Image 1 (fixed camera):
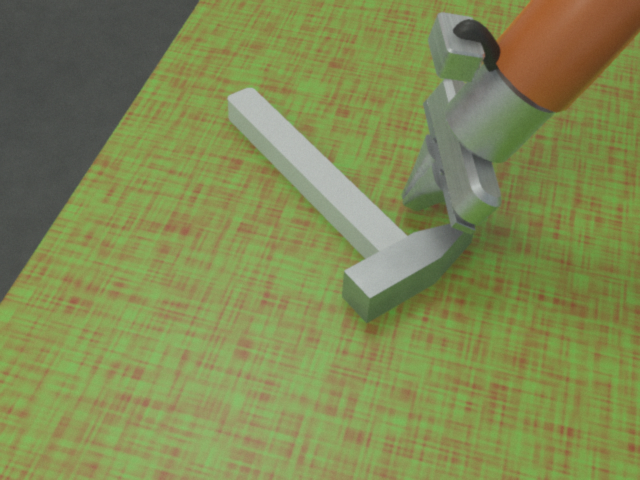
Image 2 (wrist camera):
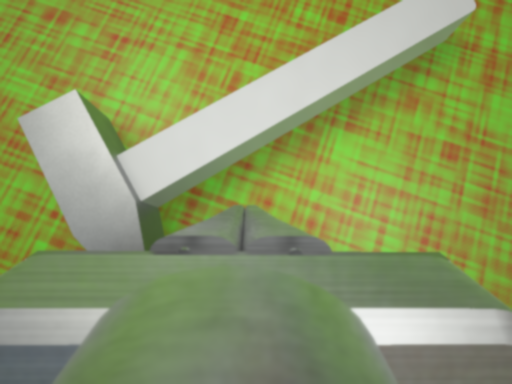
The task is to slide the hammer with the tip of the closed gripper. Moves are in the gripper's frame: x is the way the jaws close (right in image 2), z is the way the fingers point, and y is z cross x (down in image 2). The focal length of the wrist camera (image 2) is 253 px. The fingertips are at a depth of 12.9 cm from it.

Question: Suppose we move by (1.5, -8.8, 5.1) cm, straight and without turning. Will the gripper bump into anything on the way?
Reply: Yes

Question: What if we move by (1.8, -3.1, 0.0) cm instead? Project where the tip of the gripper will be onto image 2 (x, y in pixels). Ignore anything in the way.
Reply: (282, 157)
